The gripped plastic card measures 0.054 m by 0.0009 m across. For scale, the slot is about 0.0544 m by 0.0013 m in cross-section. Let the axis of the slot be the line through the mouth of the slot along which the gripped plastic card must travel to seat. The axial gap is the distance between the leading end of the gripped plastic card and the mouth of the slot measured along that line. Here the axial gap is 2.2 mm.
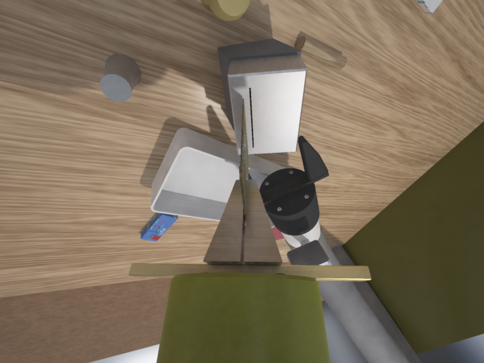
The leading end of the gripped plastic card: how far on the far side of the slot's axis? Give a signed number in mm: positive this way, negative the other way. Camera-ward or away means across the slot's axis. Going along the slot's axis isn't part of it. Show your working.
Leading end at (245, 129), slot at (251, 121)
Gap along the axis ≈ 2.2 mm
Pushed straight in, it lands at (245, 128)
Its miss has a component of 7.2 px further from the camera
Scale that way ≈ 1.06 px/mm
Offset = 7.2 / 1.06 = 6.8 mm
Answer: 6.8
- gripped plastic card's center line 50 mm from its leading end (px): (245, 169)
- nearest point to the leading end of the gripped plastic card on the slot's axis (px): (251, 122)
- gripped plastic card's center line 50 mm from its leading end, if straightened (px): (245, 169)
